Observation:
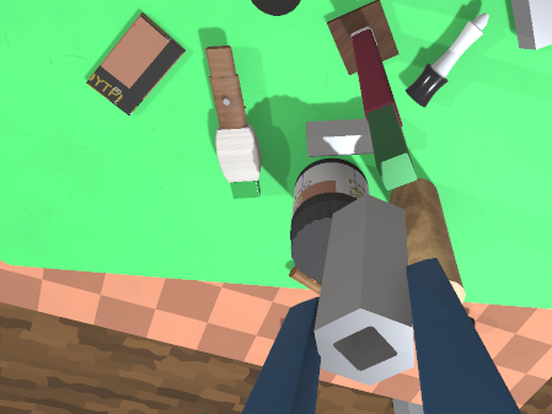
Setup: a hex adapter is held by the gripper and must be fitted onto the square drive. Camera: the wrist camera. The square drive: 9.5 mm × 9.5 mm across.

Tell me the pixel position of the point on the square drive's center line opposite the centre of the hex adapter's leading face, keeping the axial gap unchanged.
(401, 192)

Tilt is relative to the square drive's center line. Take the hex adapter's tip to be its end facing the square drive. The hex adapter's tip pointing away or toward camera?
away

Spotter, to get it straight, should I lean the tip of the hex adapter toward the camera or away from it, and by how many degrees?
Toward the camera, 2°

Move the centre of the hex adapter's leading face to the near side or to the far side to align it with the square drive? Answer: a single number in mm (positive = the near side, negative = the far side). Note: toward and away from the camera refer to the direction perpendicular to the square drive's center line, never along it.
10

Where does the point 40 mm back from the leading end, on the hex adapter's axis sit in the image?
(365, 334)

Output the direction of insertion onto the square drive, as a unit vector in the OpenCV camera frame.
[-0.06, -0.55, 0.83]

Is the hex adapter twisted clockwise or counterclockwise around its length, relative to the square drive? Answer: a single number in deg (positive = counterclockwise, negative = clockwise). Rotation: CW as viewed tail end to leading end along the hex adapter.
13

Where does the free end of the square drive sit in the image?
(396, 172)

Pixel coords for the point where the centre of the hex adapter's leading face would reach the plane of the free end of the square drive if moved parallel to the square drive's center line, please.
(367, 206)

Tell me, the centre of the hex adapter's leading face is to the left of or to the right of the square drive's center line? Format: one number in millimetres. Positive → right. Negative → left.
-10

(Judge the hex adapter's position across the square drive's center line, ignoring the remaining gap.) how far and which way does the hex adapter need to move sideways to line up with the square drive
10 mm right

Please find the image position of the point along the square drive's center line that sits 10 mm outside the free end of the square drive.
(401, 190)

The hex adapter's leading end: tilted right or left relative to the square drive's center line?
Right

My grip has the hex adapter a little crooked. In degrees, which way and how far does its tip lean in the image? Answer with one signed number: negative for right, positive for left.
-5°

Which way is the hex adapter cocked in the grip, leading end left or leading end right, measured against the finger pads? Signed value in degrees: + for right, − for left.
5

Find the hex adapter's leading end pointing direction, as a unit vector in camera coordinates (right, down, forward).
[0.04, -0.54, 0.84]

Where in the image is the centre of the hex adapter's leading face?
(370, 228)
